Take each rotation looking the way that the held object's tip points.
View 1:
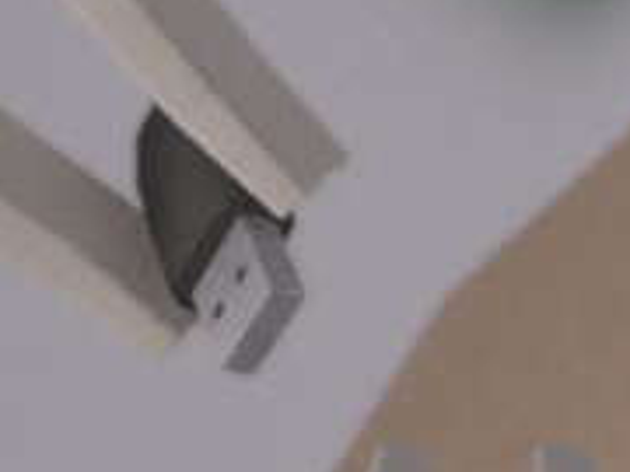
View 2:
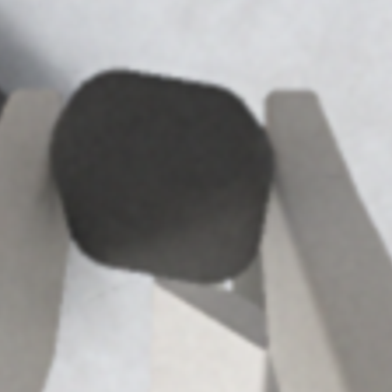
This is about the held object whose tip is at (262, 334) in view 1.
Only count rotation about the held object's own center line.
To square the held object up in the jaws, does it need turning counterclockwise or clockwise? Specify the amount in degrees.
10° counterclockwise
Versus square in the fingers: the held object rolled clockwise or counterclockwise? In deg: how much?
10° clockwise
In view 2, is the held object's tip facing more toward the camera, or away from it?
Away
